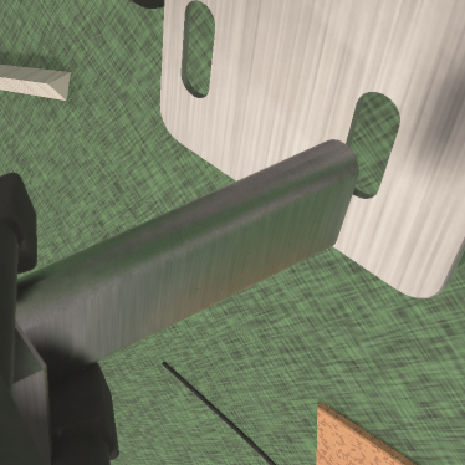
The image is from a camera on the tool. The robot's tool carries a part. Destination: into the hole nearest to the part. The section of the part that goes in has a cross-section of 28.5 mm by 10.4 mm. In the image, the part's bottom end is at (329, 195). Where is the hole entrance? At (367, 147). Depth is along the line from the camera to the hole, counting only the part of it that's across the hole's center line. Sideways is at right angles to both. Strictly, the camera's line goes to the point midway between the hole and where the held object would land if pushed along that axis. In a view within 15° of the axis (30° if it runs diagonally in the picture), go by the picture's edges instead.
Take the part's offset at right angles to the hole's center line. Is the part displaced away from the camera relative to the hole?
No

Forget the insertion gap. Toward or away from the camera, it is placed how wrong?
Too much toward the camera

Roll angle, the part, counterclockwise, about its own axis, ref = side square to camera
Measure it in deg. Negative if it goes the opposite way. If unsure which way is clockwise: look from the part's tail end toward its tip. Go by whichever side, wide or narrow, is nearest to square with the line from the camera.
+34

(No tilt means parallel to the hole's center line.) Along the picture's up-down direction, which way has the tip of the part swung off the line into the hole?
Downward

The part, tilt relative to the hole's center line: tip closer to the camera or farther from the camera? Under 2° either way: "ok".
closer

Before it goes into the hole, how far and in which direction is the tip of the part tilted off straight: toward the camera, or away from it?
3° toward the camera

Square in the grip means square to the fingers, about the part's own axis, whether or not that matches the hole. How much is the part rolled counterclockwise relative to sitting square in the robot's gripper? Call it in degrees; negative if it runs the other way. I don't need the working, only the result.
-25
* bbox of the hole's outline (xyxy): [338, 92, 400, 198]
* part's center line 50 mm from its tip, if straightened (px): (150, 314)
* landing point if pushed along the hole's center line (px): (386, 157)
